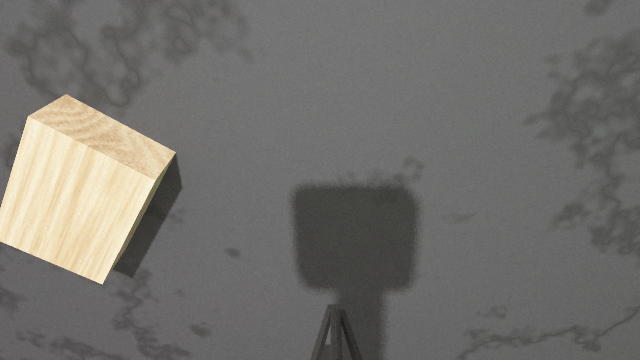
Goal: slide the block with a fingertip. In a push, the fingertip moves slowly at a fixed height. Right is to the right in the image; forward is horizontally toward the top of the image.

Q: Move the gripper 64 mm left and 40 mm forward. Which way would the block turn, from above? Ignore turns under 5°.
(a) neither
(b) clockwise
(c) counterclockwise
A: a

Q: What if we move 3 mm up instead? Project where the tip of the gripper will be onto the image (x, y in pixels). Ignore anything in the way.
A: (335, 323)
